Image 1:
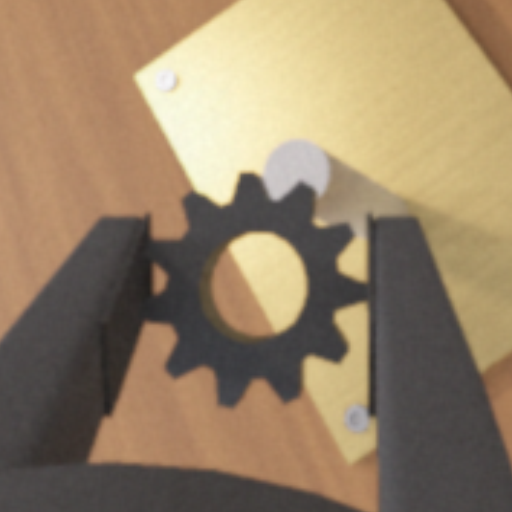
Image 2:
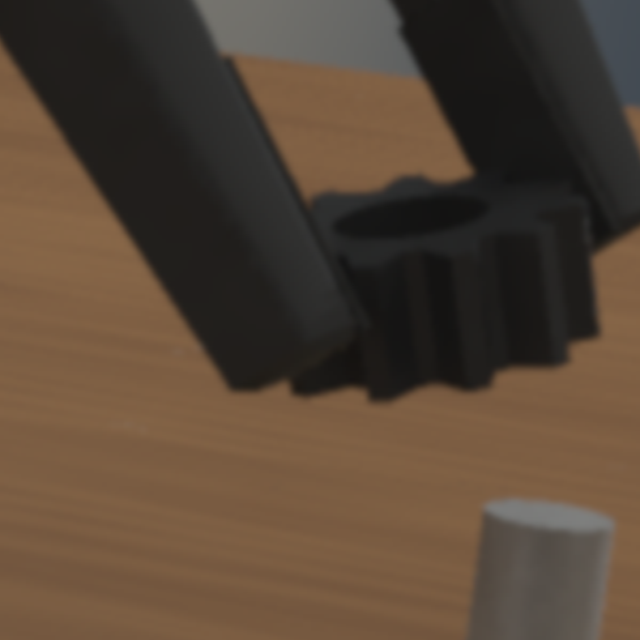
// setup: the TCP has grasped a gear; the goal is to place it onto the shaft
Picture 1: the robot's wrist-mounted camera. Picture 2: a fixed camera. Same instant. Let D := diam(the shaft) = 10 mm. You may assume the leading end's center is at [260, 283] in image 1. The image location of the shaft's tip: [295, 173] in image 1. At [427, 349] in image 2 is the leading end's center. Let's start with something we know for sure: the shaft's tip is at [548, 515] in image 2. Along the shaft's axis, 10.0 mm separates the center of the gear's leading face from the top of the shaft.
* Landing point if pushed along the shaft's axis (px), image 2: [412, 469]
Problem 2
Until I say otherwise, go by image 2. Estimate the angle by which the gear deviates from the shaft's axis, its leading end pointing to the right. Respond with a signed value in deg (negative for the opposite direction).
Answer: 14
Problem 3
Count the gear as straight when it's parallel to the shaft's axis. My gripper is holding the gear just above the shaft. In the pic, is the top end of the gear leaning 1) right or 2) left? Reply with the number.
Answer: 2
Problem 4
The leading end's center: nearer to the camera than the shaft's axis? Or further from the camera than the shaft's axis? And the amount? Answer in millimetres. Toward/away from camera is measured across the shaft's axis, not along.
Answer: Further, 11.2 mm
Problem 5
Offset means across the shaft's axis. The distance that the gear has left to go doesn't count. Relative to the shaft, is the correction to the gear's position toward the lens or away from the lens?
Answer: Toward the lens
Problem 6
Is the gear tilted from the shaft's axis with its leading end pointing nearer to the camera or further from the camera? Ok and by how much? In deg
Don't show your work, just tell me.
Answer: Further, 8°
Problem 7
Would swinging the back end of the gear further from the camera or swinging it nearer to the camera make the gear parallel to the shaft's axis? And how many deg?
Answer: Further, 8°
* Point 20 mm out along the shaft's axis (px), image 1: [245, 147]
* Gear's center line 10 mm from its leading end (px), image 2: [412, 231]
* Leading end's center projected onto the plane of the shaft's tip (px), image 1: [285, 288]
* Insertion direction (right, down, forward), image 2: [-0.08, 0.98, 0.21]
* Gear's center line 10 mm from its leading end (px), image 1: [253, 286]
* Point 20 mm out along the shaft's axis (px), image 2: [583, 264]
